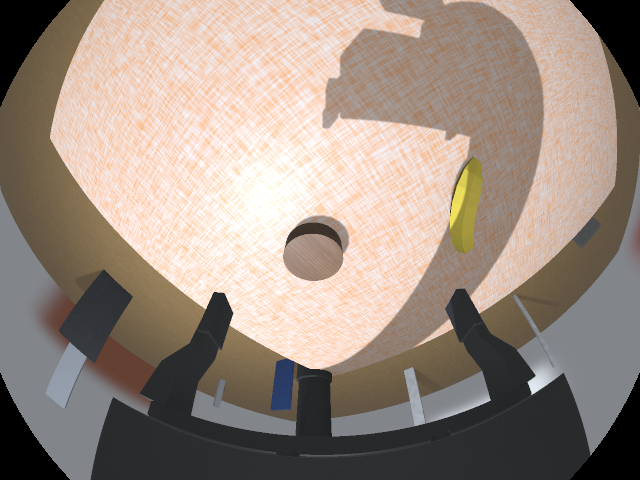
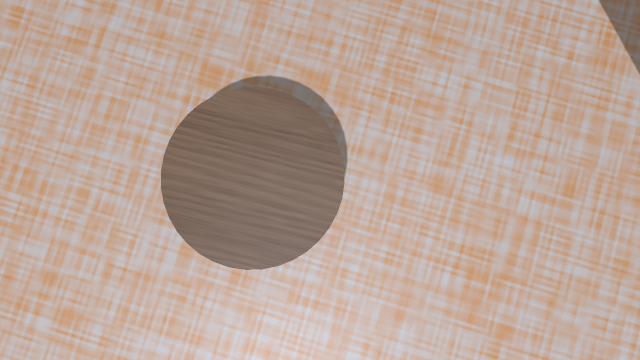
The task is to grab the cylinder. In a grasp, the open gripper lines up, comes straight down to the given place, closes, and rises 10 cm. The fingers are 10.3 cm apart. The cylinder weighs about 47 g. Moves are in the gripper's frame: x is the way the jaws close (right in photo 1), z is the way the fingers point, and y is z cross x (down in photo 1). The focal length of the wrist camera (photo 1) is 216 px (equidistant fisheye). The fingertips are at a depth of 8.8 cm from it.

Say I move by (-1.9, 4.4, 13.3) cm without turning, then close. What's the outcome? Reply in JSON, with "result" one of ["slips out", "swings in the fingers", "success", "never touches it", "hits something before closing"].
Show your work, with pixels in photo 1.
Open fingertips: (264, 231) and (362, 231)
Their height above the table: 1.4 cm
Way in: clear.
The fingers overlap it by 0.9 cm from their tips.
They meet a corner or a slope.
That's too steep for friction to hold.
Answer: {"result": "slips out"}

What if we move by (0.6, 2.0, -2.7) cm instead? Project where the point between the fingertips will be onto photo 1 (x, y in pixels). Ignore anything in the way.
(359, 381)

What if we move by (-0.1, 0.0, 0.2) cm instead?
(343, 302)
